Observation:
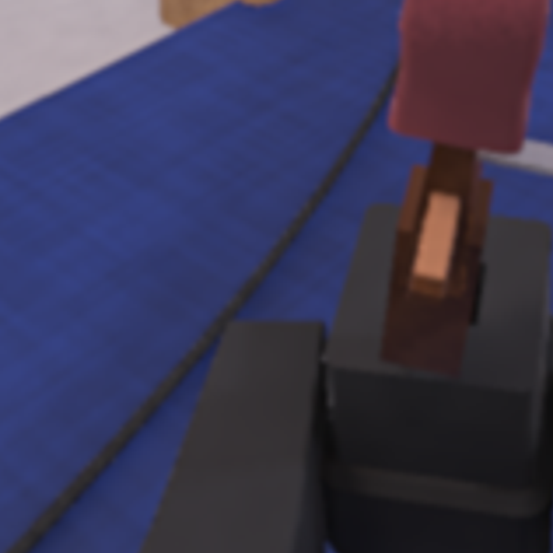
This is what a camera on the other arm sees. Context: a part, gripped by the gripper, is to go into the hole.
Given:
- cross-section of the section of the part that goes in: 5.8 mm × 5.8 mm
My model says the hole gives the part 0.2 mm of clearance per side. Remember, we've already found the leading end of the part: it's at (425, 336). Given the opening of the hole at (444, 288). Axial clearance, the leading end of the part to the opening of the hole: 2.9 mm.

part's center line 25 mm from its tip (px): (466, 80)
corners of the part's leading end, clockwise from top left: (395, 295), (470, 311), (458, 380), (378, 362)
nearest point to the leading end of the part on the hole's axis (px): (443, 263)
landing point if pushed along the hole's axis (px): (427, 362)

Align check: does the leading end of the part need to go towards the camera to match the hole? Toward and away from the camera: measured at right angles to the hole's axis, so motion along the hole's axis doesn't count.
no

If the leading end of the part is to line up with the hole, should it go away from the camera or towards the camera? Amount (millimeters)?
away, 6.5 mm

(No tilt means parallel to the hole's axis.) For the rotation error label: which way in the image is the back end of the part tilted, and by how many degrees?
Right, 7.7°
